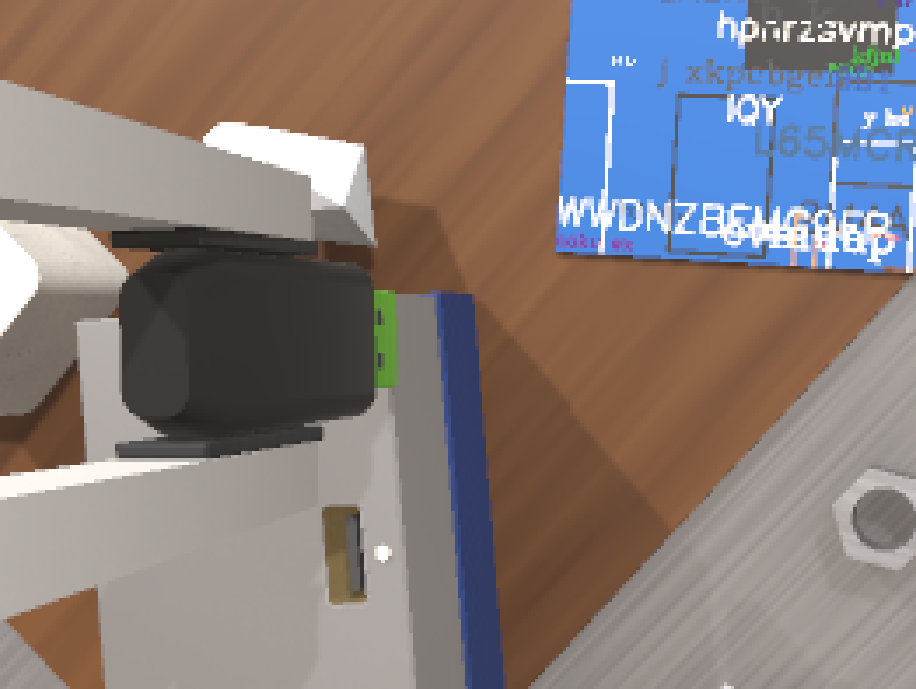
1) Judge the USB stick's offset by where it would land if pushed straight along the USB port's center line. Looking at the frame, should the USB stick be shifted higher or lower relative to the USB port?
Lower

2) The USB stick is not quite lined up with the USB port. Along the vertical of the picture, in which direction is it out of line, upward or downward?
Upward

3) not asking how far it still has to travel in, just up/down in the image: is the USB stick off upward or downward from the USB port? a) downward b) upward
b

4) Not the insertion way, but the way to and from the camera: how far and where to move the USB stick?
12 mm farther from the camera

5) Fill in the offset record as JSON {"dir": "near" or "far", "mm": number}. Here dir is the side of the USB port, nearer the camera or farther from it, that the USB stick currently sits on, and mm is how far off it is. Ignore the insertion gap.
{"dir": "near", "mm": 12}

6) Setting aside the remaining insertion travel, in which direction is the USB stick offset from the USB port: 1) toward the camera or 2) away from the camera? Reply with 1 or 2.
1
